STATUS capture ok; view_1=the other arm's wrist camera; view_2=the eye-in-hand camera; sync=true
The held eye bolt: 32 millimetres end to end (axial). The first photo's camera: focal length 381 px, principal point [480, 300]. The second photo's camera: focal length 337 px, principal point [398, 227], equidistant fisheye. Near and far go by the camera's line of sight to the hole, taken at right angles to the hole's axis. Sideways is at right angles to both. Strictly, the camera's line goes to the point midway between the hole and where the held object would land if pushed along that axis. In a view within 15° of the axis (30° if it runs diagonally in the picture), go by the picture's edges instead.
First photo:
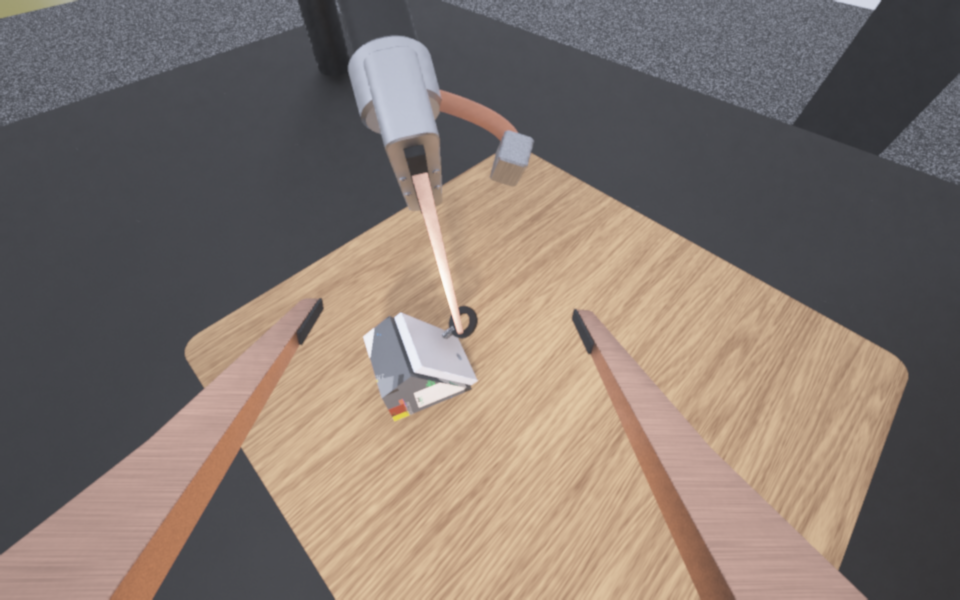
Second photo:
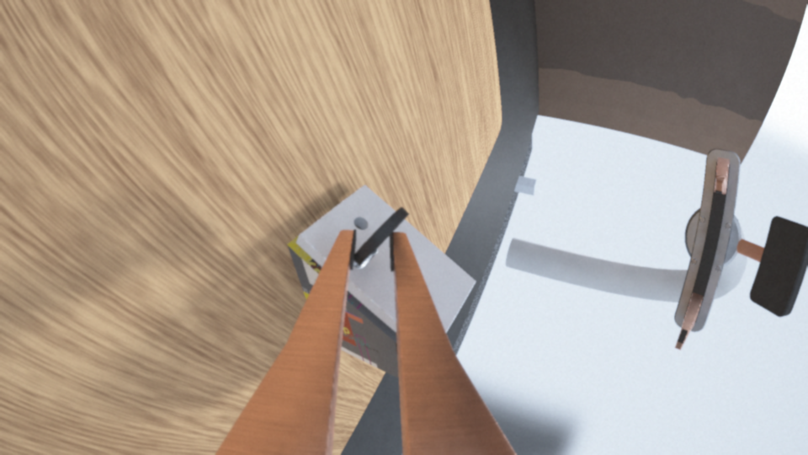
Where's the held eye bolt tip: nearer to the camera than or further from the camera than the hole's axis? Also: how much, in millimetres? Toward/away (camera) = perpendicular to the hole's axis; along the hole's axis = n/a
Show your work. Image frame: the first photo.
The first photo: leading end at [444, 336], hole at [459, 356]
The second photo: leading end at [357, 262], hole at [361, 223]
Let g be the gap along the axis, d the offset away from the first photo's camera, and s the offset downward in the first photo
s ≈ -18.8 mm
In the first photo it looks -0.4 mm out along the axis: 0.92 g + 0.38 d + 0.01 s = -0.4
In the second photo it looks 6.4 mm across the axis (right is positive): -0.96 d - 0.28 s = 6.4
Solving: g = 0.3 mm, d = -1.2 mm
Answer: nearer, 1.2 mm
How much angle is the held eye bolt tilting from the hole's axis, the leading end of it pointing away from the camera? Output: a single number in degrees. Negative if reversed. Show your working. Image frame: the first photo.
If it were straight, the held eye bolt would be seen about 67° from end-on
It's seen about 63° from end-on
Its tail end leans 67 - 63 = 4° nearer to the camera, so its leading end points further from the camera
Answer: 4
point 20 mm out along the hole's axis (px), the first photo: [479, 341]
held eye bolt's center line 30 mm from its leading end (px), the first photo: [473, 314]
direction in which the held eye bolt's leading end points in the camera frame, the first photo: [-0.75, 0.58, 0.34]
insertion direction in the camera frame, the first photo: [-0.77, 0.59, 0.26]
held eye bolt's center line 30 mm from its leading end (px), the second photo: [395, 219]
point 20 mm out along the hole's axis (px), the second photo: [379, 193]
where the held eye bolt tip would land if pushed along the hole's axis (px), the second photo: [357, 262]
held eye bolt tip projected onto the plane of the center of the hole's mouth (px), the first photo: [443, 336]
